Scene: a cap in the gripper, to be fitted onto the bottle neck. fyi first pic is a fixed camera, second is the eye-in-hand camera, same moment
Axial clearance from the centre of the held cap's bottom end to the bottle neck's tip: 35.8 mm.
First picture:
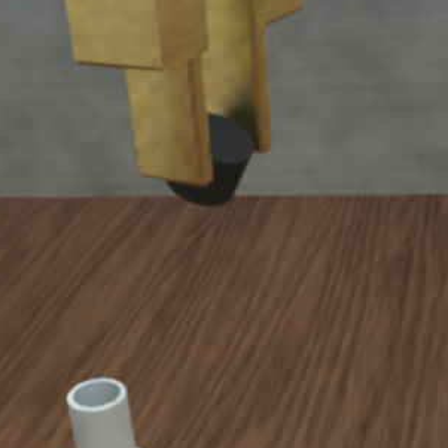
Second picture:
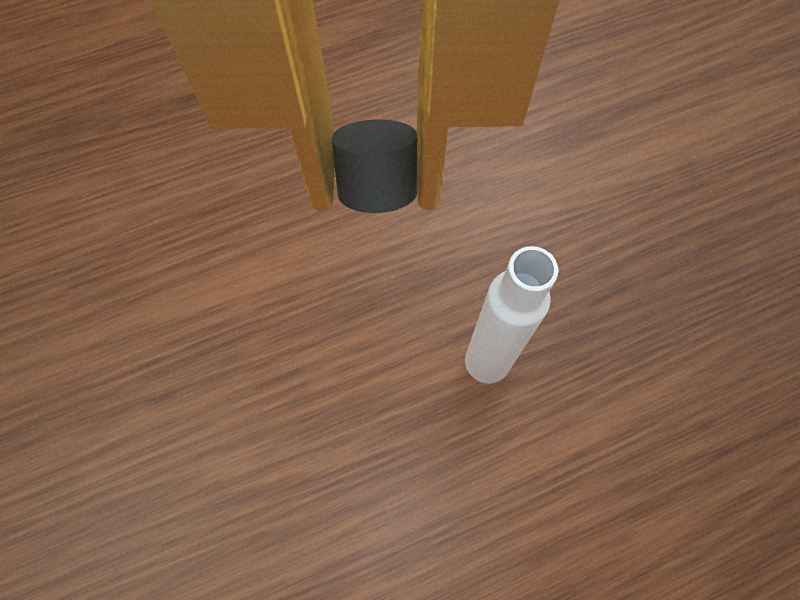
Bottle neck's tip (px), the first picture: (96, 393)
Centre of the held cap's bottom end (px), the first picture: (198, 181)
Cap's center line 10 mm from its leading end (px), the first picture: (212, 147)
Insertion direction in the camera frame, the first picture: [0.15, 0.87, 0.48]
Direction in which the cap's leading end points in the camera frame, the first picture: [-0.23, 0.64, 0.73]
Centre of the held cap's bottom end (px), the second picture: (377, 193)
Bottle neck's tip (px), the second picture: (533, 267)
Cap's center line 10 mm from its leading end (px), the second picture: (375, 149)
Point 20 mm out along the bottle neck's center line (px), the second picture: (550, 232)
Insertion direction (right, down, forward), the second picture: [0.01, 0.37, 0.93]
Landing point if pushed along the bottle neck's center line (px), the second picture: (383, 264)
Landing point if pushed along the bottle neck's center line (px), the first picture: (213, 318)
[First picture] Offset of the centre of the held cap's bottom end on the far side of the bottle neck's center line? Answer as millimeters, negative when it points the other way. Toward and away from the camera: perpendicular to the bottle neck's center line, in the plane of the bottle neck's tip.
28
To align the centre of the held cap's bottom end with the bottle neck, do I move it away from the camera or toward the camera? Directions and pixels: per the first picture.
Toward
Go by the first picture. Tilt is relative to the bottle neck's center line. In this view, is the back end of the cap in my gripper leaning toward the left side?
No
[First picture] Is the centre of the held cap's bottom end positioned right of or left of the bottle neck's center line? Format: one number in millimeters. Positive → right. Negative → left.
30
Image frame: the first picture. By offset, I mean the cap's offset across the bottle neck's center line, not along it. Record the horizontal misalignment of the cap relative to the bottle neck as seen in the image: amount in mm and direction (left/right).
30 mm right
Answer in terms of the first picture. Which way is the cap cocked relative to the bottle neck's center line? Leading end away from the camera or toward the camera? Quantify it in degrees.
Away, 21°
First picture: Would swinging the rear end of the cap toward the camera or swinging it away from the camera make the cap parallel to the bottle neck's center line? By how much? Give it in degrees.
Away, 21°
